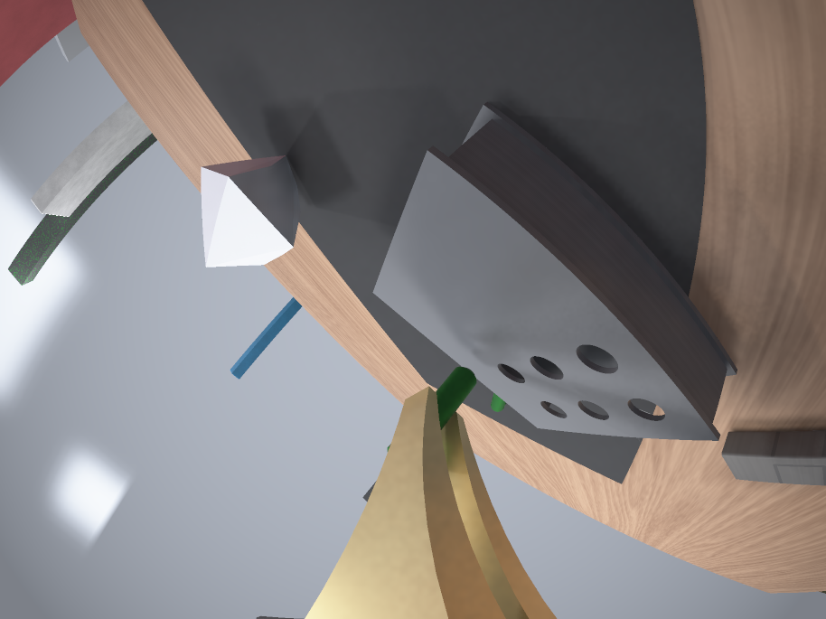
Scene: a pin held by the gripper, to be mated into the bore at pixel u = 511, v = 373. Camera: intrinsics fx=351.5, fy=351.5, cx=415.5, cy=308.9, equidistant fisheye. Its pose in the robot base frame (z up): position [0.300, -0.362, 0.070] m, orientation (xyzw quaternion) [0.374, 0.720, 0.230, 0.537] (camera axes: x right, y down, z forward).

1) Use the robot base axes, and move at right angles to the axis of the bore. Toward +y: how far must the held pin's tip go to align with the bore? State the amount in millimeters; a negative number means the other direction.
12.4

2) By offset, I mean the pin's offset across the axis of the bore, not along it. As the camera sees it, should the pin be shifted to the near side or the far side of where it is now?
the near side

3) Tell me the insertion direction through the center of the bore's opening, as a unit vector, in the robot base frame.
[0.00, 0.00, -1.00]

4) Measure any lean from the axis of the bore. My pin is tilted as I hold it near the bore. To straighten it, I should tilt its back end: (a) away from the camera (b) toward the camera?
a

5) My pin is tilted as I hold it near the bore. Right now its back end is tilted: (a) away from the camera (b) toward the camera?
b

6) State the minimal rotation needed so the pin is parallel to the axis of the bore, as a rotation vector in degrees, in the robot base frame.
[-5, 18, 0]

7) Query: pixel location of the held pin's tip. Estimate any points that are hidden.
(467, 373)

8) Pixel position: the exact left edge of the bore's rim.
(497, 364)

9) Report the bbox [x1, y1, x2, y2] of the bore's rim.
[497, 363, 525, 383]

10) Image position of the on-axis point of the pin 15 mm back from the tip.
(446, 400)

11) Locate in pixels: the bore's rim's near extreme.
(514, 369)

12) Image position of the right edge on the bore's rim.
(524, 382)

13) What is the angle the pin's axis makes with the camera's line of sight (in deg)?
56°

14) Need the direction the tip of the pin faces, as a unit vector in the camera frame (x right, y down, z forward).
[0.59, -0.55, 0.59]

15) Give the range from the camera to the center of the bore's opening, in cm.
13.7 cm

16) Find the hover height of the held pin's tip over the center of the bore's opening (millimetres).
8.1 mm

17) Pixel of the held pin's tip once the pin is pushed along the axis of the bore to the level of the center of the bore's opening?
(478, 357)
